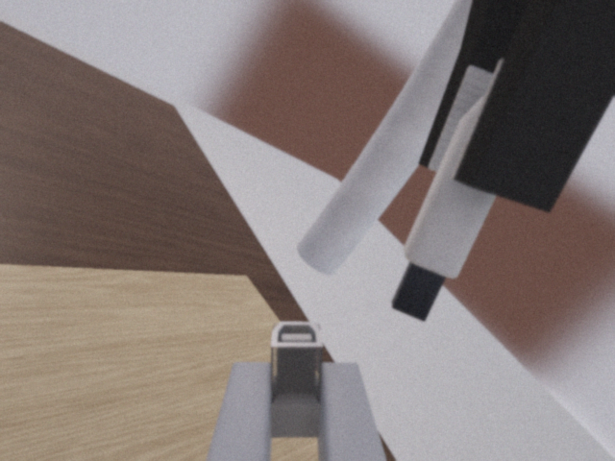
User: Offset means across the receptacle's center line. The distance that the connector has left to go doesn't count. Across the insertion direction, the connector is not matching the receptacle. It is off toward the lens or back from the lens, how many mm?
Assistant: Back from the lens, 10.4 mm.

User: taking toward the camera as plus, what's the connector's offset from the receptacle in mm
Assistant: -10.4 mm

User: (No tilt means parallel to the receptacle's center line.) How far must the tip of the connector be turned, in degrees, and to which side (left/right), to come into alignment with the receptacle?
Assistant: 18 degrees, right

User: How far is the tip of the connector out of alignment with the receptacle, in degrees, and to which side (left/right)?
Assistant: 18 degrees, left

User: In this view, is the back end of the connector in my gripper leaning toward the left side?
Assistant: No

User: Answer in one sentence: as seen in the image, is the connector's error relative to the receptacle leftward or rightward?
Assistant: Its error is rightward.

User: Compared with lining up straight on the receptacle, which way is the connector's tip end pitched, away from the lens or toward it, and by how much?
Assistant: Toward the lens, 6°

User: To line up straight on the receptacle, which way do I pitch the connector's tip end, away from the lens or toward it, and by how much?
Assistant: Away from the lens, 6°

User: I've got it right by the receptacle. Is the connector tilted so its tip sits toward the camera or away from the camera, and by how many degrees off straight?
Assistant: Tip toward the camera, 6°
